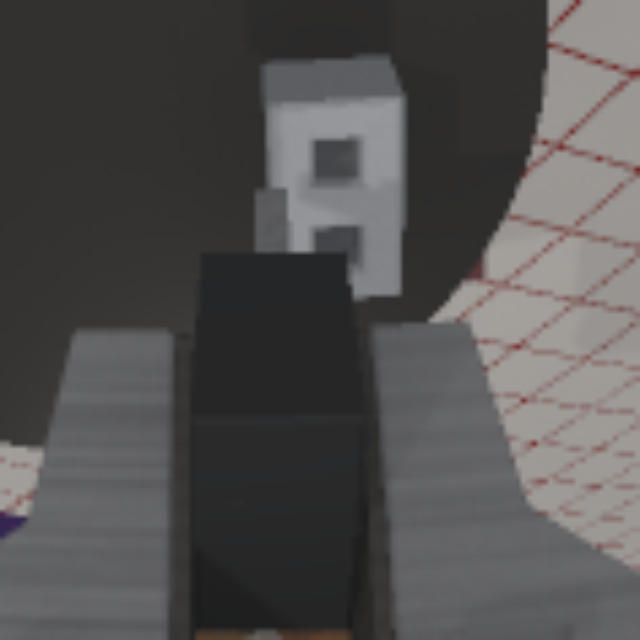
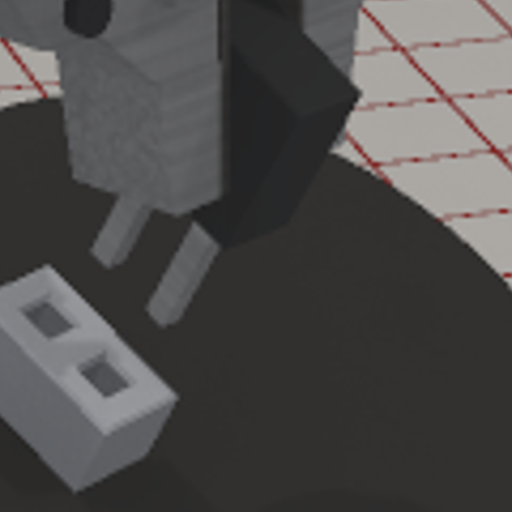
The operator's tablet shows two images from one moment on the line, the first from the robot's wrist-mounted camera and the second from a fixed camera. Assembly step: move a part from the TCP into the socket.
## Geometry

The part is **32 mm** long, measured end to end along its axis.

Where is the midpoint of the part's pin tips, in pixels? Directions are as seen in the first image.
x=270, y=248
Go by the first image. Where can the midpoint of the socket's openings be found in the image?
x=338, y=206
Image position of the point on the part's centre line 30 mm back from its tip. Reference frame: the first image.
x=275, y=509
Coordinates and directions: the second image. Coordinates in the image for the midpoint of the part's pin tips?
x=134, y=285
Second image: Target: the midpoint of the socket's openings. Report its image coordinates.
x=78, y=346
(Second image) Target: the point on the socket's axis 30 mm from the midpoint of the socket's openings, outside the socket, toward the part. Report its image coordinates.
x=192, y=124
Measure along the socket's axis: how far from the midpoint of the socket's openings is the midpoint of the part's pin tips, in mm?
5.5 mm
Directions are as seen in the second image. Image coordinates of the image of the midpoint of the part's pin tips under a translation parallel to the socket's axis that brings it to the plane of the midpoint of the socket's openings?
x=114, y=324
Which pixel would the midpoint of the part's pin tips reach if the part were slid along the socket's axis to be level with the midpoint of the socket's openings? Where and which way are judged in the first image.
x=267, y=214
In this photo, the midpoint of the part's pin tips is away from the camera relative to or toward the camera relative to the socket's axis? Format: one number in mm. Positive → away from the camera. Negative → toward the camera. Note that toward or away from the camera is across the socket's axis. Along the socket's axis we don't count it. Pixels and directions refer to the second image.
+5.2
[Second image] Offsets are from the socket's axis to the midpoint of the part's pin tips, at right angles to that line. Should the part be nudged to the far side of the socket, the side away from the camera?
No
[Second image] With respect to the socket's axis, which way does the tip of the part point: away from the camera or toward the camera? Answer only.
Toward
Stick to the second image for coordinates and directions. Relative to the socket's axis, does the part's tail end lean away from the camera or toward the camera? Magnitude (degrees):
Away, 2 deg
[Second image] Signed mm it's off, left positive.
-2.1 mm
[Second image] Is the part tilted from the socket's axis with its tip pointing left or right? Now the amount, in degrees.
Left, 1 deg
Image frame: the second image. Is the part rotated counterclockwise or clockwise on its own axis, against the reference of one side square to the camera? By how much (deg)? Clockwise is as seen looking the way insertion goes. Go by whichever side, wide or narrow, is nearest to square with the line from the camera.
Clockwise, 26 deg
